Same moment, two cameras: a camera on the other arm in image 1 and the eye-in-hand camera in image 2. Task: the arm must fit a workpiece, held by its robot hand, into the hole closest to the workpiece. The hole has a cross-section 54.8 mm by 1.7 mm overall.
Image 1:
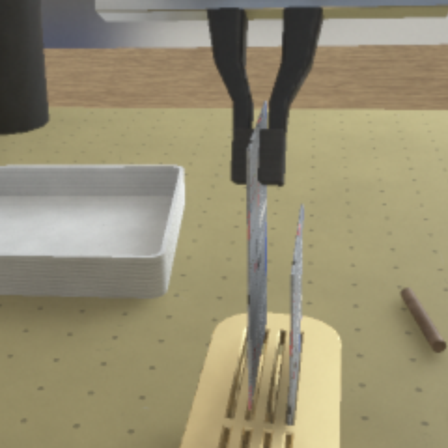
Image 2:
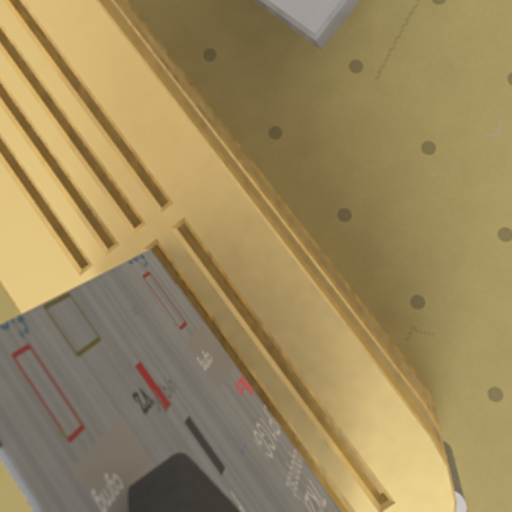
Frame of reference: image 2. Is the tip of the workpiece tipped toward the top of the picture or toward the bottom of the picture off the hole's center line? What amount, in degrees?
Up, 0.2 degrees
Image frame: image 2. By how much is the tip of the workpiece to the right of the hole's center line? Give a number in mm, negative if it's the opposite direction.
-0.1
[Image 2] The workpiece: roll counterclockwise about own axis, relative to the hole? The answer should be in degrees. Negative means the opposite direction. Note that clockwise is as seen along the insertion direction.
0.0
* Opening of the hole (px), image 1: (258, 370)
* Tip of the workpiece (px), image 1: (258, 363)
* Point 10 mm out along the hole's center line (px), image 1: (258, 345)
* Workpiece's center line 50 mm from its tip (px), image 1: (257, 229)
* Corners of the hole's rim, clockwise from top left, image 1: (263, 330), (267, 330), (252, 418), (246, 417)
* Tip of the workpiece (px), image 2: (246, 383)
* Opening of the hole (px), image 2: (248, 380)
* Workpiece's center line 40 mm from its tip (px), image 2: (208, 459)
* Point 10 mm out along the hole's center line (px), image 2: (241, 394)
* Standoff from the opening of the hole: 2.9 mm
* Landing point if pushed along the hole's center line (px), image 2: (248, 379)
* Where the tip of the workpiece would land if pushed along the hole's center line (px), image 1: (258, 370)
